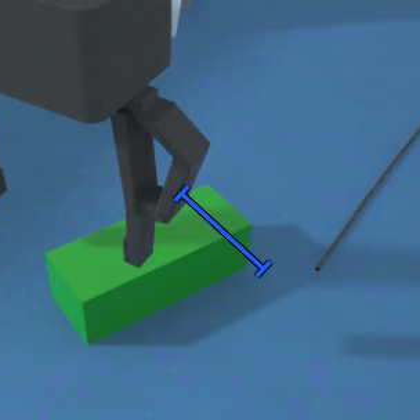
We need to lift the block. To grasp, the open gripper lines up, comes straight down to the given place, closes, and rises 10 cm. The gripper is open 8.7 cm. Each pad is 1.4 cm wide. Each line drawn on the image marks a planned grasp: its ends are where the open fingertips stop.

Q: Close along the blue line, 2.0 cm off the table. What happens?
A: It's held firmly, and lifts cleanly.
